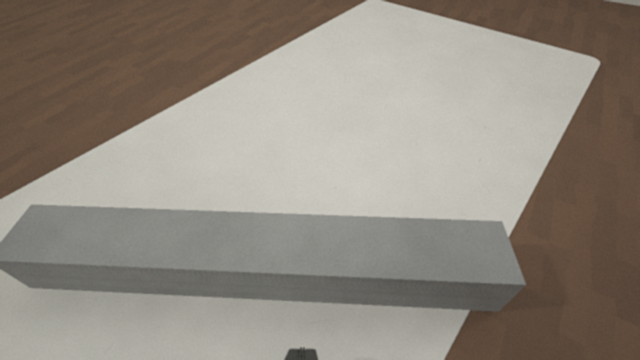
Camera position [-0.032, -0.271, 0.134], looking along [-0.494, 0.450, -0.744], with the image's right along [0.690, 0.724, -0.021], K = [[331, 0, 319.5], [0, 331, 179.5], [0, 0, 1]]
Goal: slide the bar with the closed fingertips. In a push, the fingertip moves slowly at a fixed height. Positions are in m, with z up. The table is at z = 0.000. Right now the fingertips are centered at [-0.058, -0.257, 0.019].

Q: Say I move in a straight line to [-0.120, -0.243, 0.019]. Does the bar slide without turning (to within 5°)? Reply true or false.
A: true

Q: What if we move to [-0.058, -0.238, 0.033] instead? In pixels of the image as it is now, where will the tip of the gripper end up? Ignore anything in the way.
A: [345, 295]

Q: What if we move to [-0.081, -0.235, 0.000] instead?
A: [308, 284]

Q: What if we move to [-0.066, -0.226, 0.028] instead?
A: [351, 262]

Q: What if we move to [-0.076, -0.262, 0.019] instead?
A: [256, 324]
